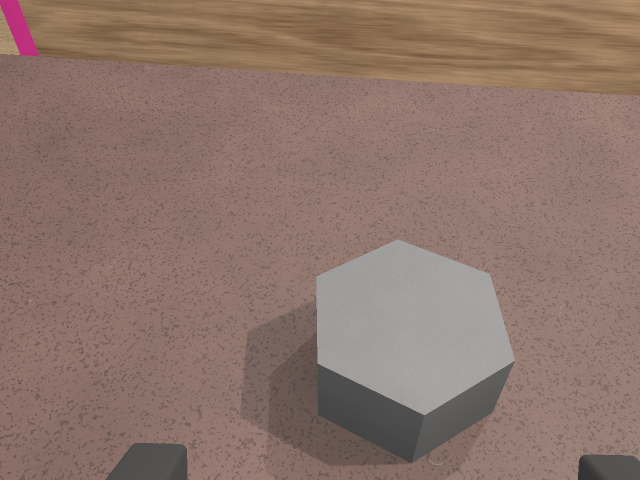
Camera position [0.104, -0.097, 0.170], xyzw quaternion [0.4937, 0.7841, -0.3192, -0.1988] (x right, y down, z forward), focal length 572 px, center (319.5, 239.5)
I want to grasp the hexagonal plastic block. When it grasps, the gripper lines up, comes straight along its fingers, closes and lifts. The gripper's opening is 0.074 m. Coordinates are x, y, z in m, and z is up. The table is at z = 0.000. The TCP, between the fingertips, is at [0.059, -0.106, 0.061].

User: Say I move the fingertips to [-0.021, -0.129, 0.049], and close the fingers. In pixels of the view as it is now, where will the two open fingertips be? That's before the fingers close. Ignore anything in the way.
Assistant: [282, 214] and [525, 218]

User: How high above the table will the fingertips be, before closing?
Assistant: 0.049 m

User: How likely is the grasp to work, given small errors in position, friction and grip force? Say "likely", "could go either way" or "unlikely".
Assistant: unlikely

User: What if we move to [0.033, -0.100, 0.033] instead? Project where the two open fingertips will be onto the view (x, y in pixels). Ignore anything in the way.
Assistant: [285, 428] and [579, 436]
